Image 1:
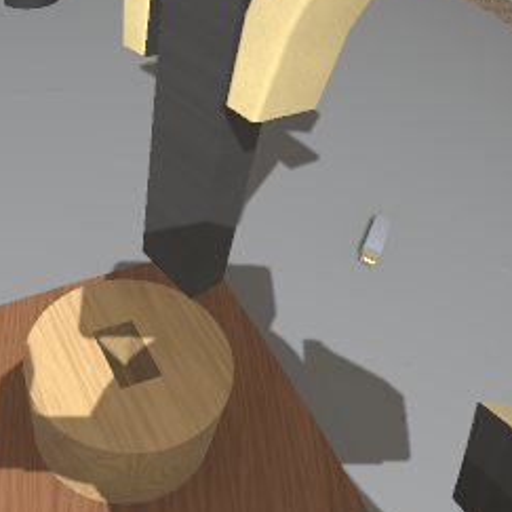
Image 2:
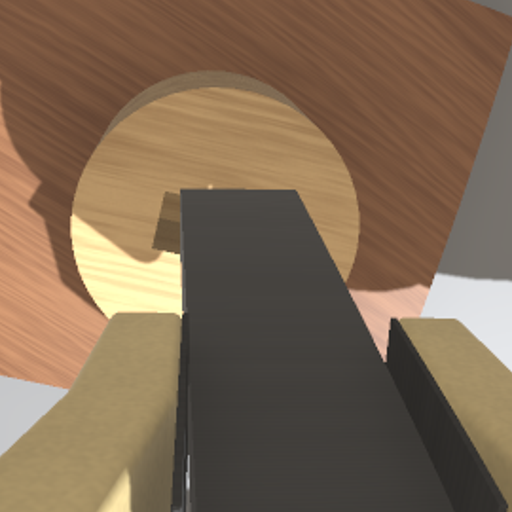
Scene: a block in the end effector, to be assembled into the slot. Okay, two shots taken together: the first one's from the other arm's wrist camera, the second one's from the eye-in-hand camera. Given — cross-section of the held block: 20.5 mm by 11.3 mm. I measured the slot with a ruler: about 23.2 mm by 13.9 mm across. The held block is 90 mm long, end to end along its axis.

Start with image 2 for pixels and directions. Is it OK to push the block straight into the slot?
Not yet. Swing the block's back end 2 degrees up in the image, pivoting on its tip. Twist it 13 degrees clockwise, as seen from its back end. Shift the block 4 mm left and 13 mm down in the image. Then guide it straight in.
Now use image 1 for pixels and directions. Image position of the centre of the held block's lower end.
[181, 266]
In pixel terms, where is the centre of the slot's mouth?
[126, 353]
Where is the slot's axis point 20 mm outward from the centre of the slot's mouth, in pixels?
[130, 312]
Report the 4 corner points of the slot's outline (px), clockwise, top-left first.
[92, 332], [131, 320], [162, 375], [120, 389]
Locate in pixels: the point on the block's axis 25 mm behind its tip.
[193, 198]
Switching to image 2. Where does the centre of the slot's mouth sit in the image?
[208, 231]
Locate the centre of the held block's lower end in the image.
[237, 218]
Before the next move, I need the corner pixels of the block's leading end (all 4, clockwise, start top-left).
[180, 188], [296, 189], [292, 248], [180, 248]
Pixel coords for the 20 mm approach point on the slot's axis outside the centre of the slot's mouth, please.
[210, 259]
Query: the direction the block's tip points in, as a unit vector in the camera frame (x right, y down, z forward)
[-0.02, -0.50, 0.87]
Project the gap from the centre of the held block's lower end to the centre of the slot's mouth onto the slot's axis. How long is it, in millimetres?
35 mm
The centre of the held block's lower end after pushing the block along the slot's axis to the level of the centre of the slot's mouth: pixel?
[227, 175]
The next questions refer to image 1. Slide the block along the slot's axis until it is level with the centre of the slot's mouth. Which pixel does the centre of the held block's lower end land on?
[167, 343]
